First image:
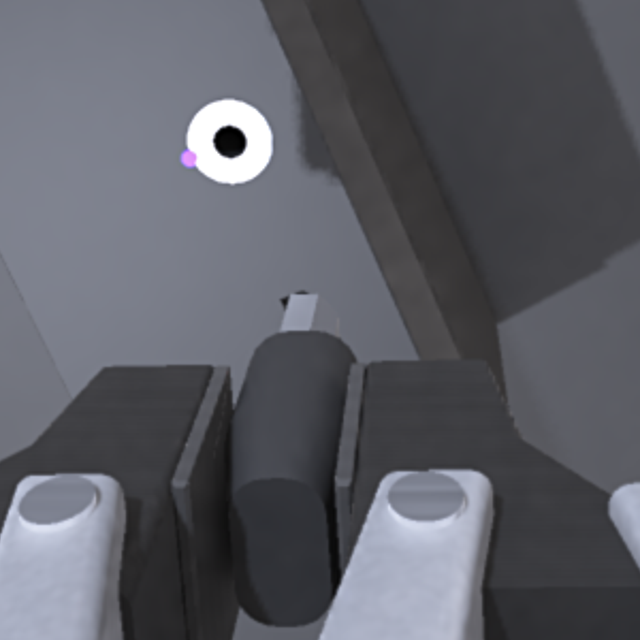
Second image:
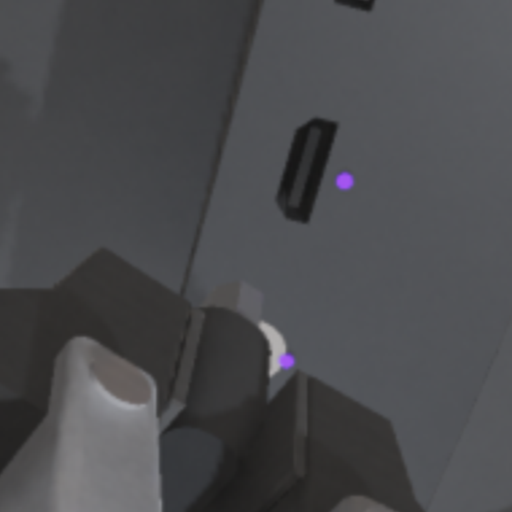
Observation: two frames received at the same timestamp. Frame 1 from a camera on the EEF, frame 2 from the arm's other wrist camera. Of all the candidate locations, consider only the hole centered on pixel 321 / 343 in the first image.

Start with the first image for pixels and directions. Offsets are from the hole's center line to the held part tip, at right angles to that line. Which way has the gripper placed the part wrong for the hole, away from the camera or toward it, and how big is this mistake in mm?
Toward the camera, 13 mm.
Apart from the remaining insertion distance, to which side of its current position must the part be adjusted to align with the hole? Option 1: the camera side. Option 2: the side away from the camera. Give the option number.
2
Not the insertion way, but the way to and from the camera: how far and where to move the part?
13 mm farther from the camera
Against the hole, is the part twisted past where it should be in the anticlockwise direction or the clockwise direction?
clockwise
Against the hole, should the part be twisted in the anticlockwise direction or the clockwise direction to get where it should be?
anticlockwise
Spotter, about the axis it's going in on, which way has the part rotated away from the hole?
Clockwise
